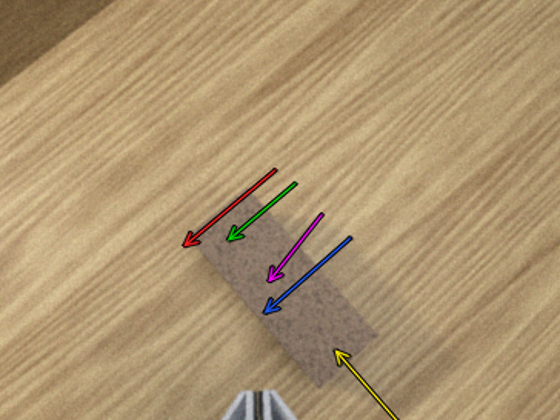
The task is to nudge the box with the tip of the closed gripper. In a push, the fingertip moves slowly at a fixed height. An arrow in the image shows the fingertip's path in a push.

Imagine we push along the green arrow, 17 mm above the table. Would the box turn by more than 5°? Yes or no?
Yes
